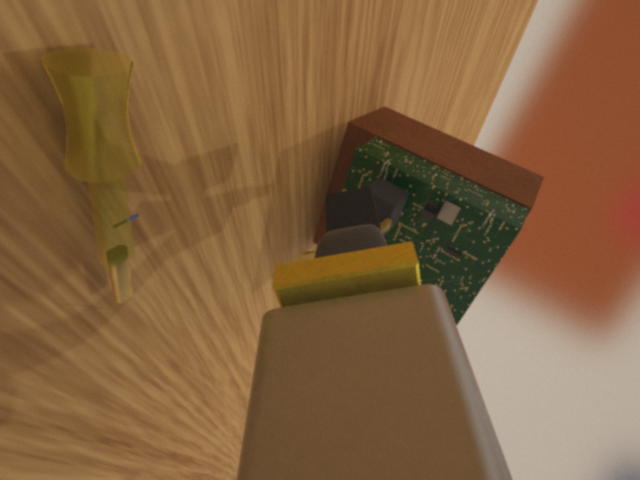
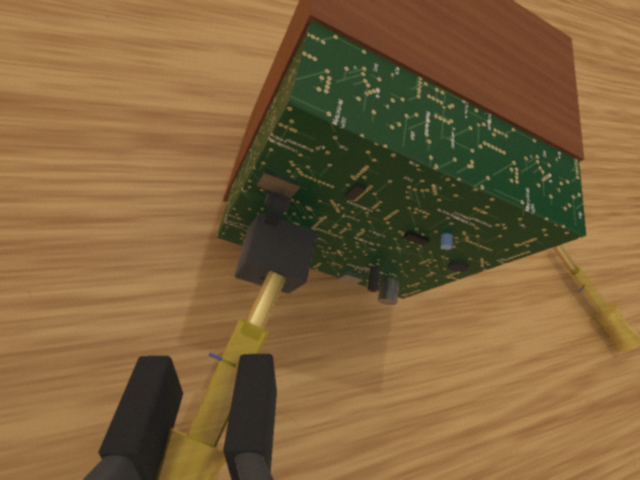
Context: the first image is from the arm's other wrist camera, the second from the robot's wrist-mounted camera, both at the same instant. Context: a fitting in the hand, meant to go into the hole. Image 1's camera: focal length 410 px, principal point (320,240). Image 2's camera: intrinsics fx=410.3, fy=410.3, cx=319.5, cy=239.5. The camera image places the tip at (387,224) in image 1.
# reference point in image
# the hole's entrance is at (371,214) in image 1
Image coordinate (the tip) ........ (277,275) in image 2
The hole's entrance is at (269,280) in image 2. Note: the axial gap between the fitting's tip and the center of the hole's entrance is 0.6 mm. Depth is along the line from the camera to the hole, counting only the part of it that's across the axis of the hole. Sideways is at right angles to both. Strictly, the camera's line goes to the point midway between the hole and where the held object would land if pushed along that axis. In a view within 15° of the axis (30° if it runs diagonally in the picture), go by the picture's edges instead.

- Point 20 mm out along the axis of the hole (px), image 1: (351,232)
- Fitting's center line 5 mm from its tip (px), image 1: (383,226)
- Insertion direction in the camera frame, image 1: [0.52, -0.41, 0.75]
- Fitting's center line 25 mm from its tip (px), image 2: (239,357)
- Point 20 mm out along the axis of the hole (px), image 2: (252,345)
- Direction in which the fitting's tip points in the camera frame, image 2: [0.35, -0.82, 0.46]
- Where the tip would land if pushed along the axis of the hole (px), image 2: (277,273)
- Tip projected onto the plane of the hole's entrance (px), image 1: (388,223)
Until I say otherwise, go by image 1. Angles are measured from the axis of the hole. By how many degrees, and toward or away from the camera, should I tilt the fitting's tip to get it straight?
10 degrees, toward the camera.
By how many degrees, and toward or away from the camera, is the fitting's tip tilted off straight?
10 degrees, away from the camera.
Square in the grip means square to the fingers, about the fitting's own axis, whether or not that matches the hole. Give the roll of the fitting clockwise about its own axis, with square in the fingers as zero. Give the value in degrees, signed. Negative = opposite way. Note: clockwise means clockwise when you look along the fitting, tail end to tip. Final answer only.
+25
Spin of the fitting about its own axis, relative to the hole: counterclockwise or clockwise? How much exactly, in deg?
0°
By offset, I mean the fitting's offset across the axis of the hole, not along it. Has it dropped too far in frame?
Yes
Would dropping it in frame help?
No
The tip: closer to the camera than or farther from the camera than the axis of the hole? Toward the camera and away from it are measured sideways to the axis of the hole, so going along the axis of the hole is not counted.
Closer
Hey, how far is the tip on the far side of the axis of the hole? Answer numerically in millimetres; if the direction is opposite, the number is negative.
-3.1
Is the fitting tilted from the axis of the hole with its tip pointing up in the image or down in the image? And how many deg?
4° down
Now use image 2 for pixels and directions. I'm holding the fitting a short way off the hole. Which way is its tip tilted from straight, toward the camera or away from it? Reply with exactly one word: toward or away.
away
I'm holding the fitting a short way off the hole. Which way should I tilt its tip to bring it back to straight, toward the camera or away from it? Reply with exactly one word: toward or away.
toward
